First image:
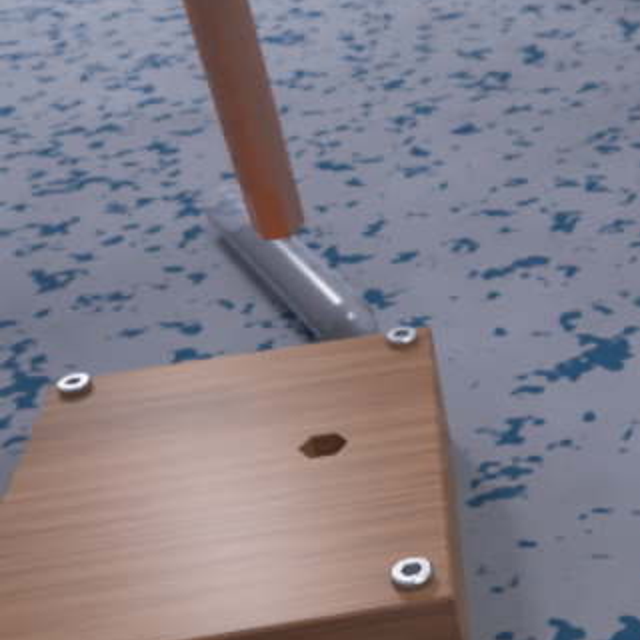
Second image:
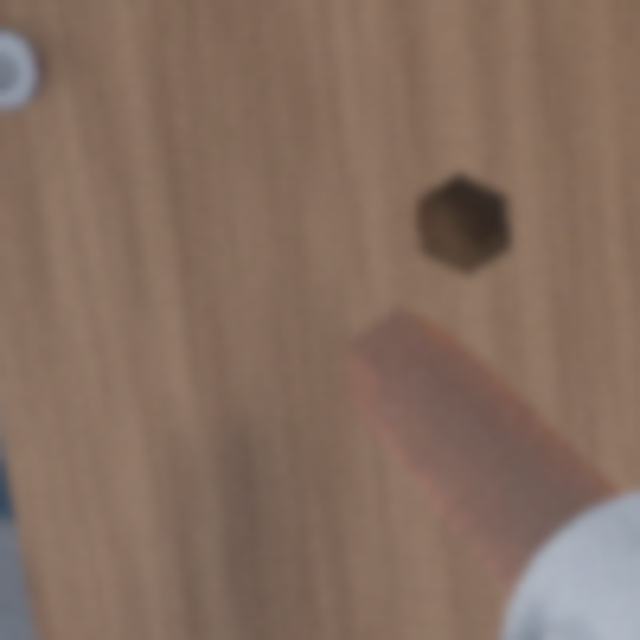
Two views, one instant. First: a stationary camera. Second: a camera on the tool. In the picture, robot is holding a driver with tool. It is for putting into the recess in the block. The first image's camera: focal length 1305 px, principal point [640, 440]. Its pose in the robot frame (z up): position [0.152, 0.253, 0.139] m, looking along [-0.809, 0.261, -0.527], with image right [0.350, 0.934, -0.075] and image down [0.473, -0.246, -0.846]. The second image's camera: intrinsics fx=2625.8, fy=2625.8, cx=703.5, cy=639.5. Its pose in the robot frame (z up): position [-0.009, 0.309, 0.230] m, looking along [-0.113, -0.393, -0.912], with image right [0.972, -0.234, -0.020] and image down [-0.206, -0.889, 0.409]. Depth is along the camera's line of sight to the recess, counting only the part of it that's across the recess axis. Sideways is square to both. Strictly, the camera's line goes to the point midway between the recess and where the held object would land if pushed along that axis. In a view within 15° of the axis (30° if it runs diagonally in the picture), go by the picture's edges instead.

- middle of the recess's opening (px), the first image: [323, 445]
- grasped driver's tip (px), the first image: [279, 225]
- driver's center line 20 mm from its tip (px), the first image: [249, 121]
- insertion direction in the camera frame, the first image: [0.08, 0.85, 0.53]
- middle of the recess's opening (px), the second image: [463, 224]
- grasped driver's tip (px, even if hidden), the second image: [399, 364]
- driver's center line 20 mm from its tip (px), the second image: [480, 452]
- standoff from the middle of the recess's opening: 39.7 mm
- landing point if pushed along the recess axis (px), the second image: [462, 208]
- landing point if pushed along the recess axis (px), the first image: [331, 444]
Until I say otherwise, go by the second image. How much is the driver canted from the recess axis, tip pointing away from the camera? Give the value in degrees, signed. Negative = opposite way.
11
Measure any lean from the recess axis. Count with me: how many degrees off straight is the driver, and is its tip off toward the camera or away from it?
11 degrees, away from the camera.
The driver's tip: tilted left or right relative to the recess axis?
left
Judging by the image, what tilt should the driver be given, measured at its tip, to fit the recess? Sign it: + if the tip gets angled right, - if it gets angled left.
18°
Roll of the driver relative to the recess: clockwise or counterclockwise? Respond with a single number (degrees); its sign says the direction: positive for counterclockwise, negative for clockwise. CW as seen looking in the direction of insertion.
-3
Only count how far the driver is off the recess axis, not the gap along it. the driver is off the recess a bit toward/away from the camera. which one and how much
toward, 1.2 mm
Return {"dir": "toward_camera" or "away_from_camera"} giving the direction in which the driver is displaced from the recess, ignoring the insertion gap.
{"dir": "toward_camera"}
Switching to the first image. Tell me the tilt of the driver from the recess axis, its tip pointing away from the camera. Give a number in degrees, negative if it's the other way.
21
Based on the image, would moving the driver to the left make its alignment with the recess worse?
No
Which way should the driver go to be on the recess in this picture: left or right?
left
